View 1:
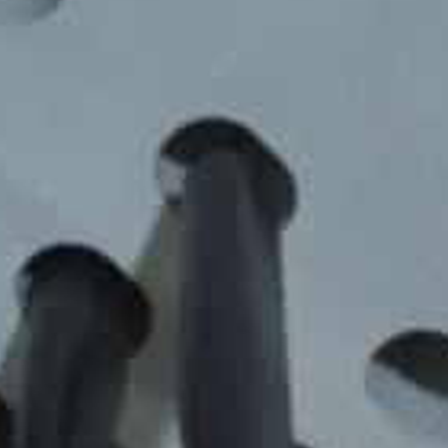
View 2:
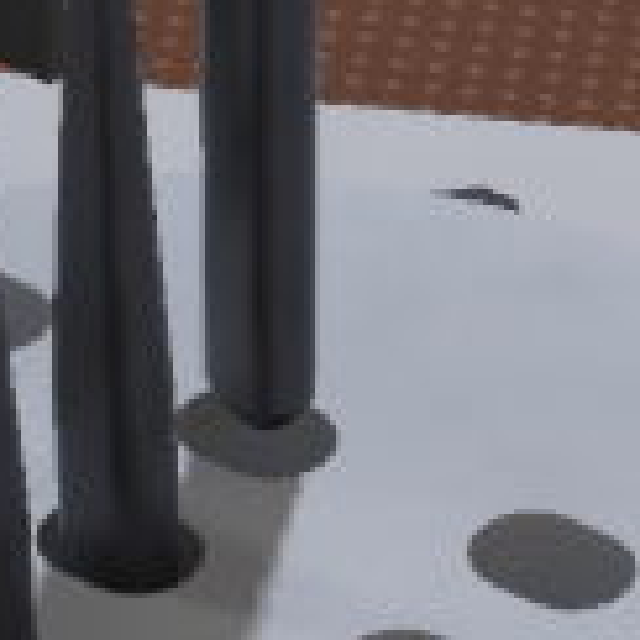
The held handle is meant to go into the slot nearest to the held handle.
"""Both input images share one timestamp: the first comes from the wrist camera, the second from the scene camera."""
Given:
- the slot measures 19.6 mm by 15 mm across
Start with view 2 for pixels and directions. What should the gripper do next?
Twist the held handle 12.5° anticlockwise, as seen from its back end. Then guide it straight in.
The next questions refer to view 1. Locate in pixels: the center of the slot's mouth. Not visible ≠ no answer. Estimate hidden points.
x=226, y=185
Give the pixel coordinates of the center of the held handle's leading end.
x=230, y=188
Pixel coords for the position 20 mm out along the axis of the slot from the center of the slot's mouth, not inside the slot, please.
x=224, y=257
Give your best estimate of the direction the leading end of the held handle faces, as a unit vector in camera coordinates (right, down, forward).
[-0.01, -0.54, 0.84]
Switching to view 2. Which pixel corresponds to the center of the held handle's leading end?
x=259, y=411
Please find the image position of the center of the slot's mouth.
x=255, y=431
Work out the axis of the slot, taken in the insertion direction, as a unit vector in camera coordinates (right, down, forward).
[-0.04, 0.75, 0.66]
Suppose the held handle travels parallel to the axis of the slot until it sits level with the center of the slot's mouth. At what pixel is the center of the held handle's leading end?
x=260, y=427
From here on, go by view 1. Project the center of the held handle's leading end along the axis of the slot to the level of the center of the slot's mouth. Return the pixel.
x=231, y=180
